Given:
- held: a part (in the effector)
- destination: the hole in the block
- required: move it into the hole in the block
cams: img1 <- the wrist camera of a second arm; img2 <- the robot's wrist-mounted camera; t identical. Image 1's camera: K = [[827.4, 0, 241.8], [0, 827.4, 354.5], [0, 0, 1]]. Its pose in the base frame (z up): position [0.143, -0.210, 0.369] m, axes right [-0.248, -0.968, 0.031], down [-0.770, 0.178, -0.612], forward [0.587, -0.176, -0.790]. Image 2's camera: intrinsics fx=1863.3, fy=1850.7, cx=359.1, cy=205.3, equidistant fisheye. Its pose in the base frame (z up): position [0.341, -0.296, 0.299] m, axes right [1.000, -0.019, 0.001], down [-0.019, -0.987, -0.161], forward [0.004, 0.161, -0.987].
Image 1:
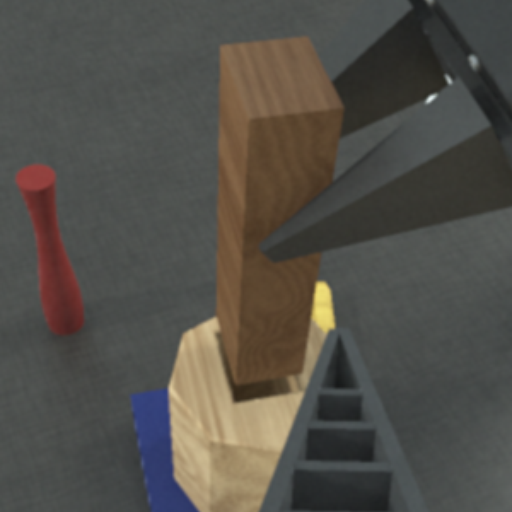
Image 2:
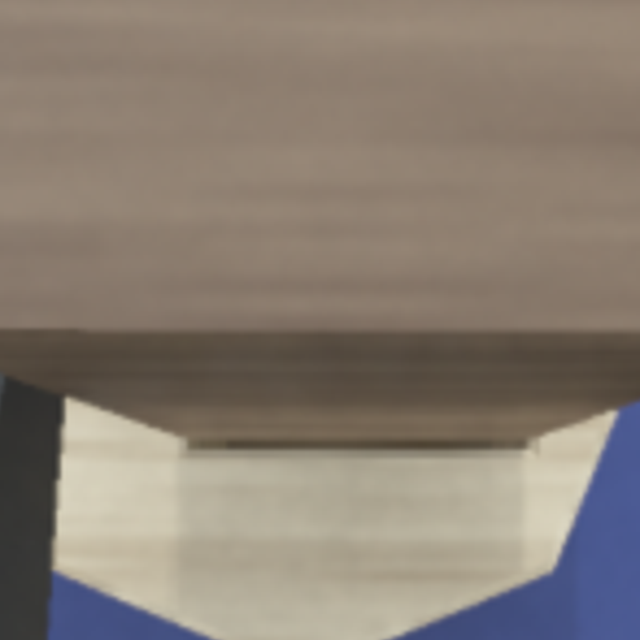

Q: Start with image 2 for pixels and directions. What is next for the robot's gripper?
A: It's lined up and straight, so slide it straight in.
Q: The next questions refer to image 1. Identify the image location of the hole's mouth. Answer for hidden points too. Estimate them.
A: (257, 359)
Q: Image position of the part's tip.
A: (258, 344)
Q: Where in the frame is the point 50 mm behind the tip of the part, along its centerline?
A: (265, 256)
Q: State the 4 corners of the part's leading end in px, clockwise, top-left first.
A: (216, 315), (279, 305), (302, 373), (235, 385)
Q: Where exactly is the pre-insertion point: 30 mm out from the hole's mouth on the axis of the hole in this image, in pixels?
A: (261, 312)
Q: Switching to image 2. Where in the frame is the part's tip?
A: (358, 308)
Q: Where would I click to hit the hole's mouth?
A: (359, 321)
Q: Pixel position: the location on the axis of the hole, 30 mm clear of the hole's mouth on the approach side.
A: (359, 289)
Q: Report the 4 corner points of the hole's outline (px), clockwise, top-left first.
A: (190, 195), (527, 195), (530, 448), (187, 448)
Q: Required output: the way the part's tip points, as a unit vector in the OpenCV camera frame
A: [0.00, 0.16, 0.99]
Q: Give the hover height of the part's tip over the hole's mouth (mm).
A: 11 mm
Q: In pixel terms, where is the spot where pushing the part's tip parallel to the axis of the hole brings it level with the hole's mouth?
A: (358, 319)
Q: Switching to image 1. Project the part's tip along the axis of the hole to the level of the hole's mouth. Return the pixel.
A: (257, 360)
